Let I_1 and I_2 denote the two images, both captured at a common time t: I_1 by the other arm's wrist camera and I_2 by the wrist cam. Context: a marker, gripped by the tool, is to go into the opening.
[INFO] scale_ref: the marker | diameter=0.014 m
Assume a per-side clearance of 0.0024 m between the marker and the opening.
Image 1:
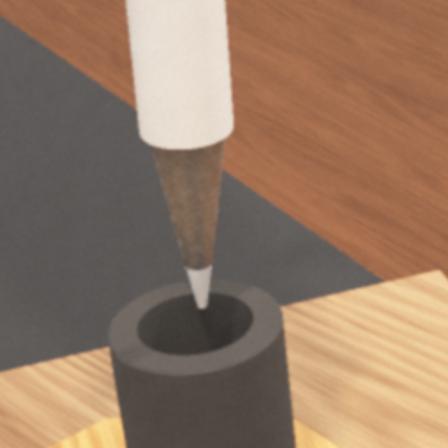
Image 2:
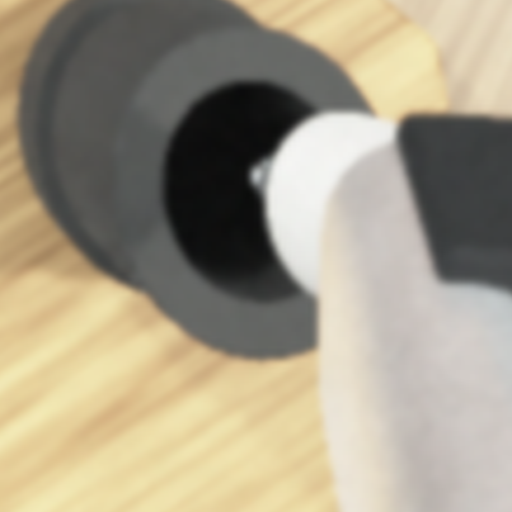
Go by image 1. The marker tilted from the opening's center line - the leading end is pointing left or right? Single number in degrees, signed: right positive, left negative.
-2

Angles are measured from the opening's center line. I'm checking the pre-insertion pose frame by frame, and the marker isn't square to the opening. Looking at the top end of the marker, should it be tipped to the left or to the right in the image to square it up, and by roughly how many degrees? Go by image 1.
To the left, about 2°

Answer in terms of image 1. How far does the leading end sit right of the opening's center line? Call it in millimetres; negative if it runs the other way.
1.5

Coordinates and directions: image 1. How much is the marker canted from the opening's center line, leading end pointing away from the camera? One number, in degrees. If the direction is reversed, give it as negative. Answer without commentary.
2
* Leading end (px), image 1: [202, 305]
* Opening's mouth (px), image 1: [195, 322]
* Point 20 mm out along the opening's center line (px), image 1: [180, 212]
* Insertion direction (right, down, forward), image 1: [0.08, 0.90, 0.43]
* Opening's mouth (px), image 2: [256, 189]
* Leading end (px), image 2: [261, 176]
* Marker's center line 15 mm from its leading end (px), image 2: [300, 190]
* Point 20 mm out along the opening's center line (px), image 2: [307, 221]
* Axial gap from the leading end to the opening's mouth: 3.1 mm
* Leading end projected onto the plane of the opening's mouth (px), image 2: [253, 171]
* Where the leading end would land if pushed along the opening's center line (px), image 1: [204, 322]

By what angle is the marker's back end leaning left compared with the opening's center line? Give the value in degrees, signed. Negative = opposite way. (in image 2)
-1
